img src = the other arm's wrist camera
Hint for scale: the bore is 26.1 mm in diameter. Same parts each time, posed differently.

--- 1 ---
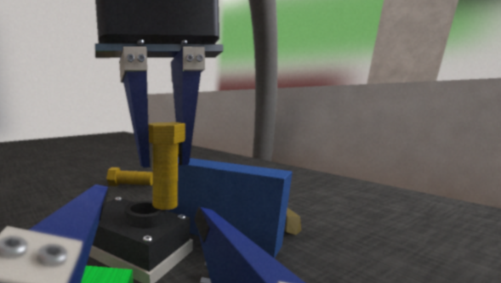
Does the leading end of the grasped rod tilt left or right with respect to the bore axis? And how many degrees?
0 degrees
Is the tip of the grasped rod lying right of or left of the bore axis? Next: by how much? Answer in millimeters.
Right, 17 mm
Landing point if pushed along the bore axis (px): (164, 207)

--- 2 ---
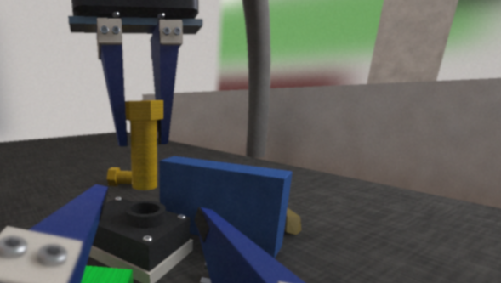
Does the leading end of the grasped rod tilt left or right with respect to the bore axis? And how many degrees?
0 degrees
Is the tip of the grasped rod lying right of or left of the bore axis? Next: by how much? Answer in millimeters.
0 mm
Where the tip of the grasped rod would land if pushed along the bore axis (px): (145, 208)

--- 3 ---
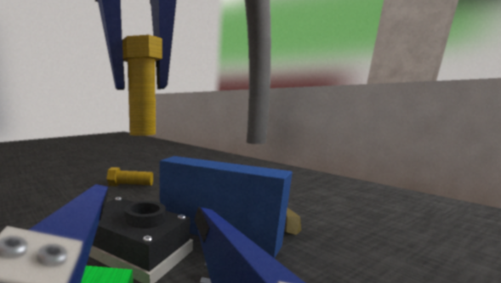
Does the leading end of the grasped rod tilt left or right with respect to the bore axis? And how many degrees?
0 degrees
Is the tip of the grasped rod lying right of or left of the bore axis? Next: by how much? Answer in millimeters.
Left, 1 mm
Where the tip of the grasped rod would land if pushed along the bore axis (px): (144, 207)

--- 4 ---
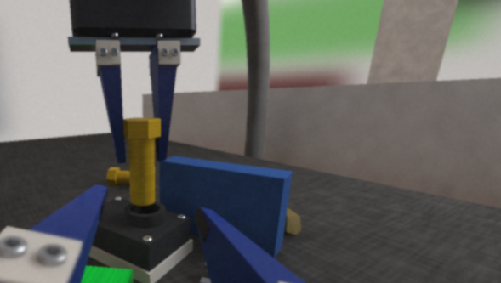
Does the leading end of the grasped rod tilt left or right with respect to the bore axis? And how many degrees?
0 degrees
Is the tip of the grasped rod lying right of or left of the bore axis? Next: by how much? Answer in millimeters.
Left, 2 mm
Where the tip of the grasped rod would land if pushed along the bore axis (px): (142, 207)

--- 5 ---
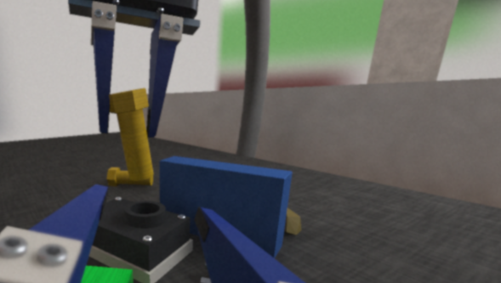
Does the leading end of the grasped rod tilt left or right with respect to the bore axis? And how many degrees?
Right, 9 degrees
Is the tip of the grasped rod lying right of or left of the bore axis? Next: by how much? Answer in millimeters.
Left, 3 mm
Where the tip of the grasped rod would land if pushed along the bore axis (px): (142, 206)

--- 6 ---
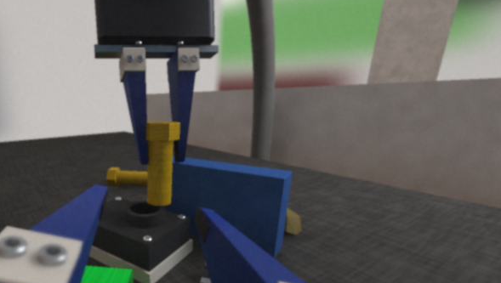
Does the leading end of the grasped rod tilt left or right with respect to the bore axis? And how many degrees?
Left, 2 degrees
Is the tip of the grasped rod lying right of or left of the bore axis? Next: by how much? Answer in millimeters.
Right, 13 mm
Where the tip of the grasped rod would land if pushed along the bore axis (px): (159, 204)

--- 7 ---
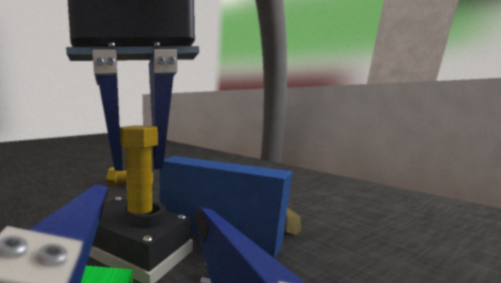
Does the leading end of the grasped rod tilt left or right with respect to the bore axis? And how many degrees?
0 degrees
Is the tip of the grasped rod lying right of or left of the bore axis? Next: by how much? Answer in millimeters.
Left, 4 mm
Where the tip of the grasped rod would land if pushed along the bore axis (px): (140, 209)

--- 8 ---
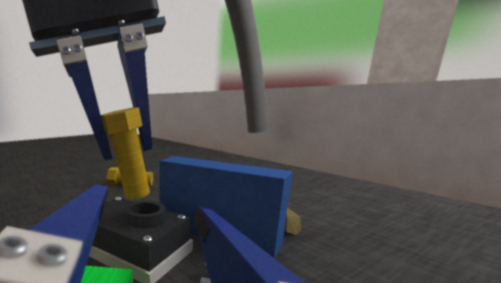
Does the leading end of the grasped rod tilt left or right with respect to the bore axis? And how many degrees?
Right, 10 degrees
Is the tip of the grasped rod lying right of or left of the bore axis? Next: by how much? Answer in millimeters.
Left, 6 mm
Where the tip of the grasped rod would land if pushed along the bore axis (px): (137, 208)
